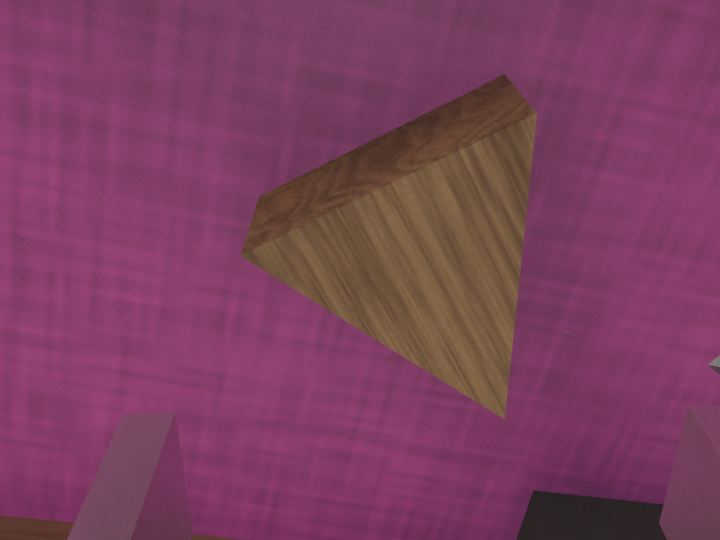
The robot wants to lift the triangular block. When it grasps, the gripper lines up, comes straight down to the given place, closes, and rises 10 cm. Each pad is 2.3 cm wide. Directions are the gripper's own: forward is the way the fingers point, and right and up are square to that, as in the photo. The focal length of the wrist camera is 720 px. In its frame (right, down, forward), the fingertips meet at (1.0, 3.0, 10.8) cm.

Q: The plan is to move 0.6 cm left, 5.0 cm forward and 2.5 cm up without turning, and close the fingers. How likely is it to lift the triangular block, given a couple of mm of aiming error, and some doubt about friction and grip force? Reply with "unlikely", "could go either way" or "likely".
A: likely
